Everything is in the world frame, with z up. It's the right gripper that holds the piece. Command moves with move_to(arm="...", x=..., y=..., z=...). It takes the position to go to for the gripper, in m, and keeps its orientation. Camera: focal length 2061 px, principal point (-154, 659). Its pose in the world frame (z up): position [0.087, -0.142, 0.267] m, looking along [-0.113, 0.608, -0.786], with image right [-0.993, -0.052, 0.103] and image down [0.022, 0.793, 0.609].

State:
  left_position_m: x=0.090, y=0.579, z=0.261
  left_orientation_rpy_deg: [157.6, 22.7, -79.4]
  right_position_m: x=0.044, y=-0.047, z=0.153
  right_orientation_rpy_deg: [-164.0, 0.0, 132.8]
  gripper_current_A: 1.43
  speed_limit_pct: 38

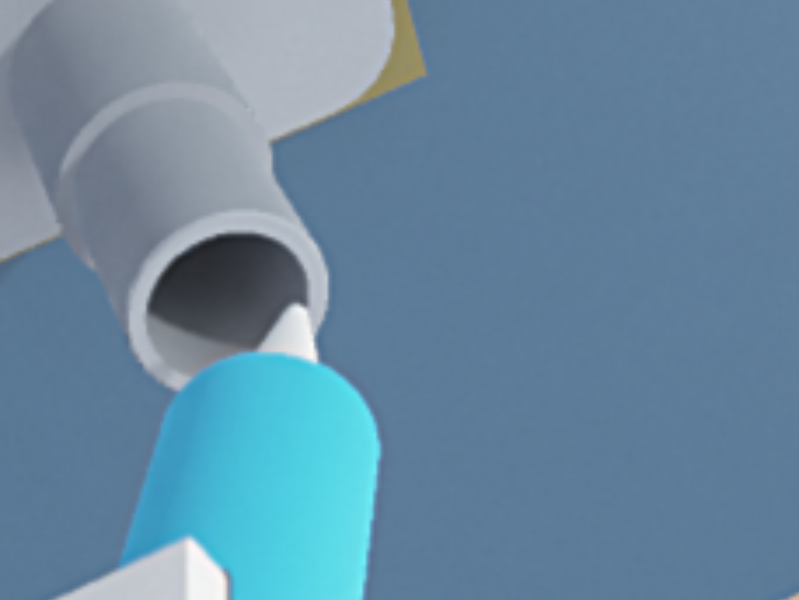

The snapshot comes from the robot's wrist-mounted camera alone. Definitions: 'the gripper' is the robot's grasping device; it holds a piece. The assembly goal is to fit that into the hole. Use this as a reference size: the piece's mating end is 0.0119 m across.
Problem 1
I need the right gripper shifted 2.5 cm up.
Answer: move_to(arm="right", x=0.044, y=-0.047, z=0.178)

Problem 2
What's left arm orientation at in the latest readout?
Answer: [157.6, 22.7, -79.4]
